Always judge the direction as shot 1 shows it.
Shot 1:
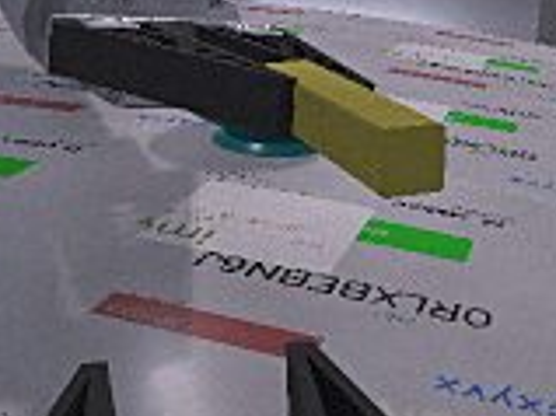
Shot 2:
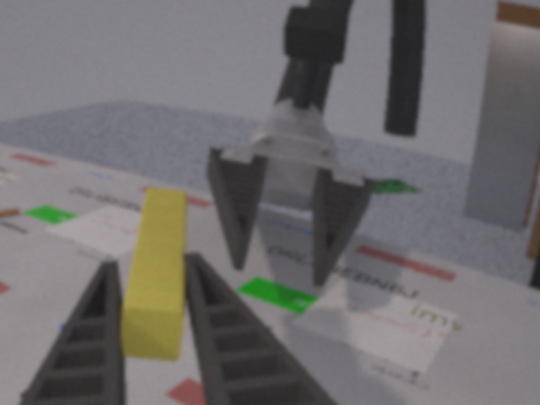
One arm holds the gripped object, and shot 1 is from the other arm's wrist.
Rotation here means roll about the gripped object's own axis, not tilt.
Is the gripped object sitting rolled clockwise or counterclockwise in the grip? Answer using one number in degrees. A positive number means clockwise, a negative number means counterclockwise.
-10
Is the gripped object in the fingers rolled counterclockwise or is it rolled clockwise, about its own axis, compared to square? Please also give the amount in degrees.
10 degrees counterclockwise
